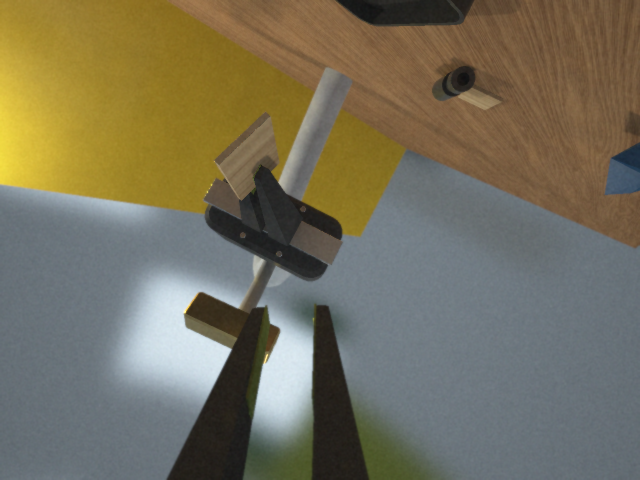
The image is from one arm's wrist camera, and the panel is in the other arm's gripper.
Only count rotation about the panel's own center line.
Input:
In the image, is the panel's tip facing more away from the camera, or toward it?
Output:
toward
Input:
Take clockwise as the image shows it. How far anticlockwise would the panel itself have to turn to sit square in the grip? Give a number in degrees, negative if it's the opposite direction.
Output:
16
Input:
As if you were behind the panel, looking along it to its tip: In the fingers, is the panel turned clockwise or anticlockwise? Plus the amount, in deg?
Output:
anticlockwise, 16 degrees
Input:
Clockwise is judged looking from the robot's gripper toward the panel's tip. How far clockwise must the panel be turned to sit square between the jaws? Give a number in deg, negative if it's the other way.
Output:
16
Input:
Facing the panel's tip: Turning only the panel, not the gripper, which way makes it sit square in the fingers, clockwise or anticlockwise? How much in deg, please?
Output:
anticlockwise, 16 degrees
